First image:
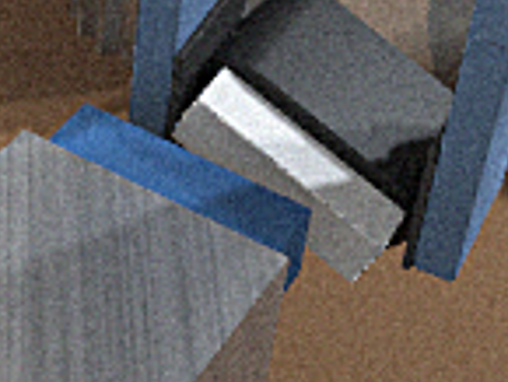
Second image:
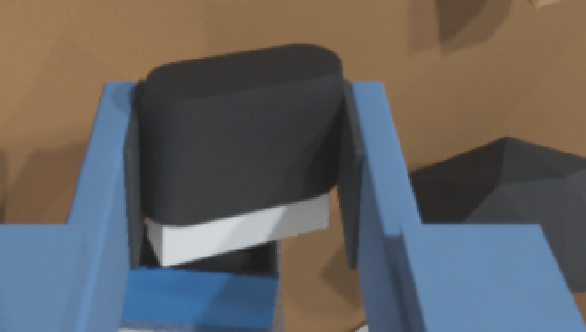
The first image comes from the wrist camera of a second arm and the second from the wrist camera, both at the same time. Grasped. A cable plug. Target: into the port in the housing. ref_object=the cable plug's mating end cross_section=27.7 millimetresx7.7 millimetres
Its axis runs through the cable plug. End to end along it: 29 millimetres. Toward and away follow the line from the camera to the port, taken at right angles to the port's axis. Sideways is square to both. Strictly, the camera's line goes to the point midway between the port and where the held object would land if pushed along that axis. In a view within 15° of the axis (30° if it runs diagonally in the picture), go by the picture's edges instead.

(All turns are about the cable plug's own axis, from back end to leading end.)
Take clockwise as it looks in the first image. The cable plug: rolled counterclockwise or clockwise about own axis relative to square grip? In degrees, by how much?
clockwise, 22.3 deg
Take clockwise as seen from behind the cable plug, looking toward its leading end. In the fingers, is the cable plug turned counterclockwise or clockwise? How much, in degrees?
counterclockwise, 22.3 deg
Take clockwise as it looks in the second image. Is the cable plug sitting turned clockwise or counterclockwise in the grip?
counterclockwise
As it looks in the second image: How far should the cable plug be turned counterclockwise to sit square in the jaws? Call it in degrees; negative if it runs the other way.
-22.3
